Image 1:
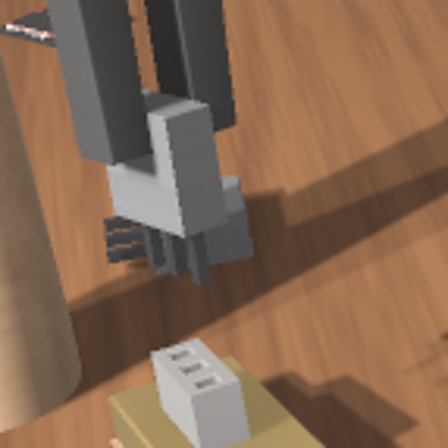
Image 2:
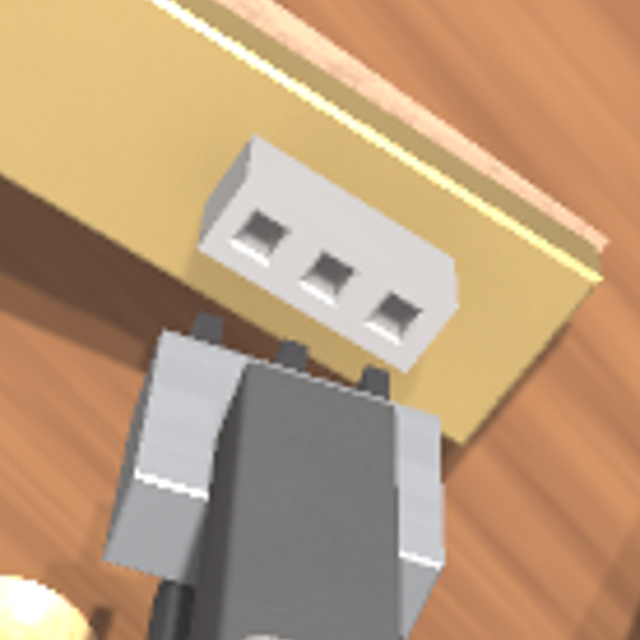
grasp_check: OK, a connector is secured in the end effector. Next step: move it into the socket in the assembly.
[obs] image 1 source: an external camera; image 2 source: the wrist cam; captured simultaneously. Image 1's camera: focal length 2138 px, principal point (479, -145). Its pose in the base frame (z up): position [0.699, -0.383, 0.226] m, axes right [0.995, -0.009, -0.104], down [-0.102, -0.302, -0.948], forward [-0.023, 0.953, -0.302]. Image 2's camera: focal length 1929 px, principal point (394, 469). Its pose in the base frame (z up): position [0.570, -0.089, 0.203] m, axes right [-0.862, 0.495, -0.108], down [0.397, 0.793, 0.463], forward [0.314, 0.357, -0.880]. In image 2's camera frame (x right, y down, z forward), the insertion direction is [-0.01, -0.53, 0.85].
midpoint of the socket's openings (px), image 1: (194, 366)
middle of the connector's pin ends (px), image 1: (179, 273)
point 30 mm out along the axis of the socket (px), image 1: (163, 212)
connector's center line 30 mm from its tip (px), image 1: (153, 113)
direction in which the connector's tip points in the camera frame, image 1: [0.14, 0.98, 0.15]
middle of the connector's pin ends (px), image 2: (291, 352)
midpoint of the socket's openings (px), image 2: (328, 278)
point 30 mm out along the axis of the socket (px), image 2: (321, 432)
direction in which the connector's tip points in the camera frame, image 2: [0.00, -0.57, 0.82]
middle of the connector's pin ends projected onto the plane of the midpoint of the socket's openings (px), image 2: (298, 259)
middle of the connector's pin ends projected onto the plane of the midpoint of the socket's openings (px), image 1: (199, 372)
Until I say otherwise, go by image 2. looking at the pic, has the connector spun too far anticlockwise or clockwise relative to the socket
anticlockwise
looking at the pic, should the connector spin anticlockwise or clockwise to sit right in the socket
clockwise
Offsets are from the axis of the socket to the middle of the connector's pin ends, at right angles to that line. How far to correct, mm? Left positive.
-3.1 mm
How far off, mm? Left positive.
3.1 mm
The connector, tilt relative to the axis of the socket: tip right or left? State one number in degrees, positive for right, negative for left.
0
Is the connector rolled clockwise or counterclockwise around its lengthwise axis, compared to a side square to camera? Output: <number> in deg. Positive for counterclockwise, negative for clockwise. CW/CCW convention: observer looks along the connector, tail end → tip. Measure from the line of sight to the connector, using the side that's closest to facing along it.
-15
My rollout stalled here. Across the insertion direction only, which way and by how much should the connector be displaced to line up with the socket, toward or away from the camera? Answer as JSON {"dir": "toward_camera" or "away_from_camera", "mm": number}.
{"dir": "away_from_camera", "mm": 1.9}
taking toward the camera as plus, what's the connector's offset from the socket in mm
+1.9 mm
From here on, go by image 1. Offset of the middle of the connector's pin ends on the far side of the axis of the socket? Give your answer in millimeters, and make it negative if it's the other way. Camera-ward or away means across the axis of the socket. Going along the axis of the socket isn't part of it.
-3.6
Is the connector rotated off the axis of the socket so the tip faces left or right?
left
